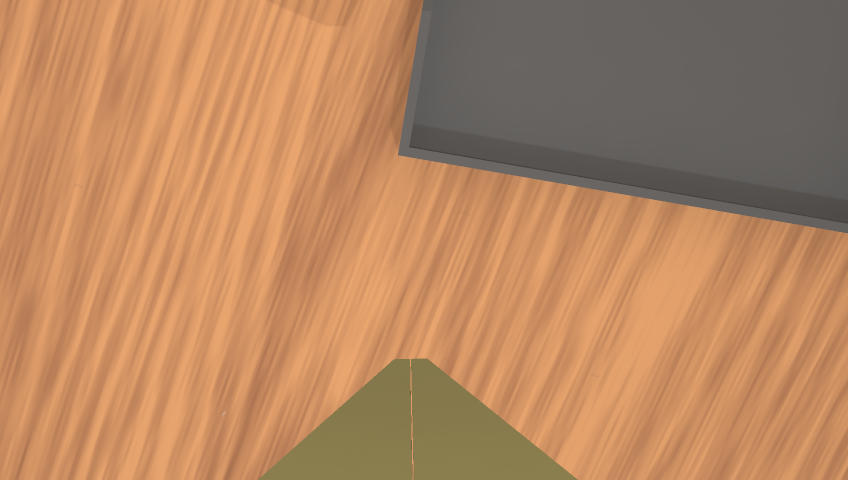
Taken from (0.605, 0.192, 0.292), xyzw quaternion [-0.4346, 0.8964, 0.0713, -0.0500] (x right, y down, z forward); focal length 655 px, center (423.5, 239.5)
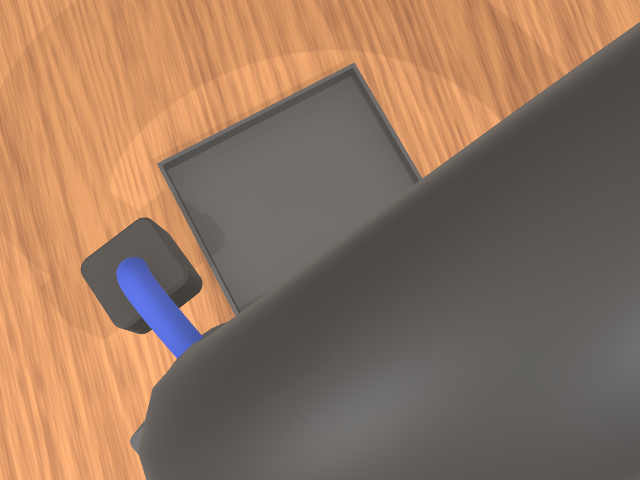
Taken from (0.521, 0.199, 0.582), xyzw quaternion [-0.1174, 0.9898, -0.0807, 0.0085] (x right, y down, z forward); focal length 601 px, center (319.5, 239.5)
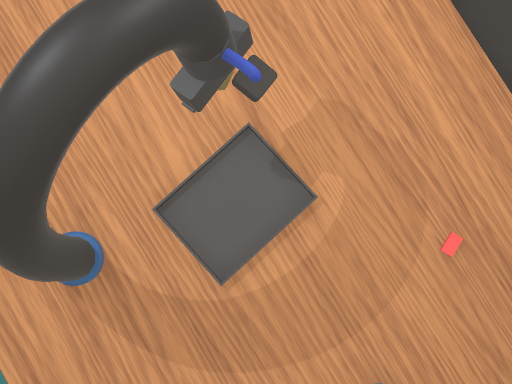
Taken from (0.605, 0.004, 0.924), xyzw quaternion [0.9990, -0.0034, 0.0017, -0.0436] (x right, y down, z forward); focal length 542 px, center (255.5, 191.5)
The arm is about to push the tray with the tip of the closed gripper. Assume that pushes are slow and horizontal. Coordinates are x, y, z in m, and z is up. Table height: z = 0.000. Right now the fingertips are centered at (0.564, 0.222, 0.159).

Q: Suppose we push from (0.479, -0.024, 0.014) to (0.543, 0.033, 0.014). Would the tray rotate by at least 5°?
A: No
